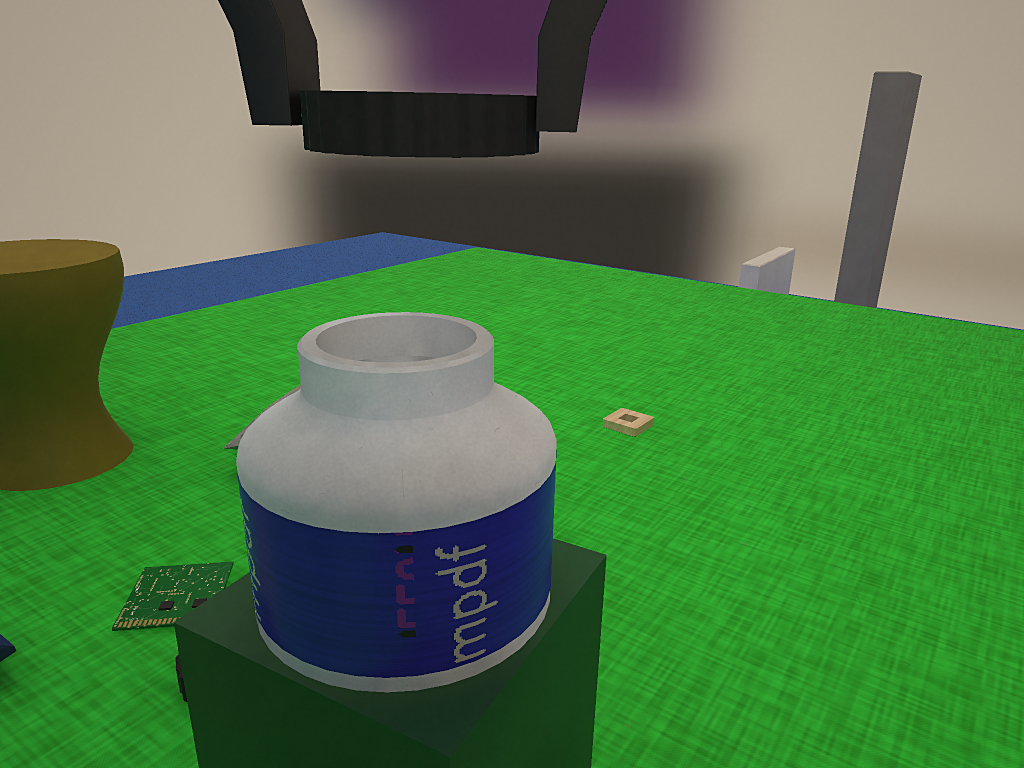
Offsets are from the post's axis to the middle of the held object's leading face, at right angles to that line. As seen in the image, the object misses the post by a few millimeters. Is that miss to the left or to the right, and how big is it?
To the right, 7 mm

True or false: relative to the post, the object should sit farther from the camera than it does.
False

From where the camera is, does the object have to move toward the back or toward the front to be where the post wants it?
front

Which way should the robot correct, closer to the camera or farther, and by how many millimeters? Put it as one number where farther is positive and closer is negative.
-5 mm
